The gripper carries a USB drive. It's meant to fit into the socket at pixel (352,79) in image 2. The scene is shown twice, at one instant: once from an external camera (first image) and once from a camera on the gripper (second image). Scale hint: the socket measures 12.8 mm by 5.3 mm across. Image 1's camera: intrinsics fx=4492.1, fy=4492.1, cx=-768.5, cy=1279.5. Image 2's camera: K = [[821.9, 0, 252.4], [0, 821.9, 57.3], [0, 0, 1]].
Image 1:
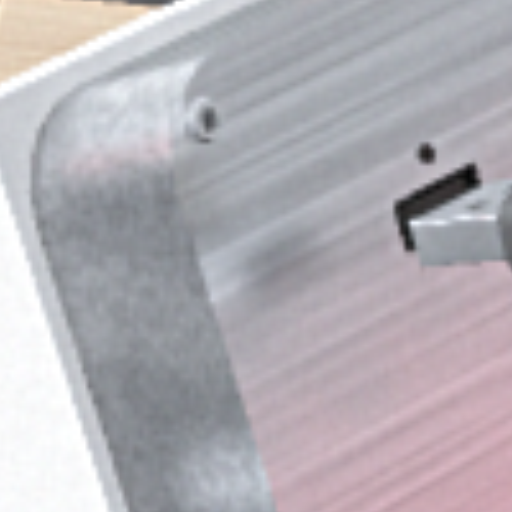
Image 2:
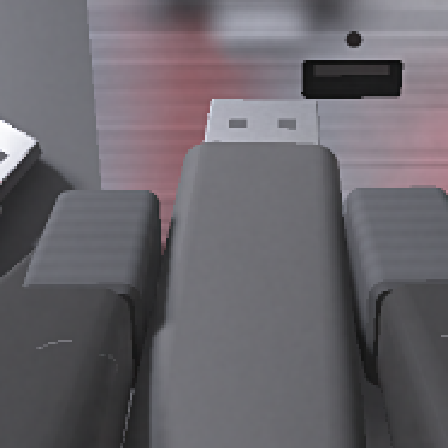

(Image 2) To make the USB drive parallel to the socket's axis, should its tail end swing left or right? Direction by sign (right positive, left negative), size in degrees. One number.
3
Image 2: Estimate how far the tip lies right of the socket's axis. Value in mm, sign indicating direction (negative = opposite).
-11.1
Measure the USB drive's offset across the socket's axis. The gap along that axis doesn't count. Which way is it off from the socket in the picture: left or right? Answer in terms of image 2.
Left
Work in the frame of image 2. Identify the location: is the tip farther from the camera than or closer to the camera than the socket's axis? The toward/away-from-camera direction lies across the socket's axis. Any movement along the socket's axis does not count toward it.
Closer
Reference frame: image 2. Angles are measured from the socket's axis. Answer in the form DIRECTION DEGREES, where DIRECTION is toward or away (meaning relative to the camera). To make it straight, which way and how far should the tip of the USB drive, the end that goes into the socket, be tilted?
away 4
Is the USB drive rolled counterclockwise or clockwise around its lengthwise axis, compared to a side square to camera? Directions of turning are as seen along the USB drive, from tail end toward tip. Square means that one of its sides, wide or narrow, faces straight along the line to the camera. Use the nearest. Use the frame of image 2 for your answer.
Counterclockwise
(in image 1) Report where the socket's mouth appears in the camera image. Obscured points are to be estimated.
(440, 207)
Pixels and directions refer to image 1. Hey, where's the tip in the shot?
(456, 224)
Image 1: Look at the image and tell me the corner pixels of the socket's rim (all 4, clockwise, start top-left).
(391, 203), (474, 160), (489, 210), (406, 254)
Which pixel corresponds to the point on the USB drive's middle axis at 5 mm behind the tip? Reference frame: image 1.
(495, 220)
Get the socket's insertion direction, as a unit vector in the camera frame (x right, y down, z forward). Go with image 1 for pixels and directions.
[-0.53, -0.04, 0.85]
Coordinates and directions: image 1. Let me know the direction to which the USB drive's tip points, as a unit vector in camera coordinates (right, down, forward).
[-0.52, -0.12, 0.84]
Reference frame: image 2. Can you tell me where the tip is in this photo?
(264, 116)
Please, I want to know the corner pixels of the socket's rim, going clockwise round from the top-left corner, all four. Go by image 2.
(302, 60), (403, 59), (400, 98), (301, 98)
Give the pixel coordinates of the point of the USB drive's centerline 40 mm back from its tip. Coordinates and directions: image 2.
(248, 395)
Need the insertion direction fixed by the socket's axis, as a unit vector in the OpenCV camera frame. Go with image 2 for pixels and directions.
[0.00, -0.36, 0.93]
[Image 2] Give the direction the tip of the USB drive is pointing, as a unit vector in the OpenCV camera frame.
[0.04, -0.42, 0.91]
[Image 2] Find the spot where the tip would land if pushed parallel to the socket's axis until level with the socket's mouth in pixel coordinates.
(263, 77)
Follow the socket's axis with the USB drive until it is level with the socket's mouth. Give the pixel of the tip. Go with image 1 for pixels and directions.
(365, 242)
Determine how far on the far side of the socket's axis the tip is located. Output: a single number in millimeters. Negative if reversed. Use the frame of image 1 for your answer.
-11.1
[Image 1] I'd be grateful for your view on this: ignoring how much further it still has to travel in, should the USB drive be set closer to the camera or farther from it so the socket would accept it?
farther
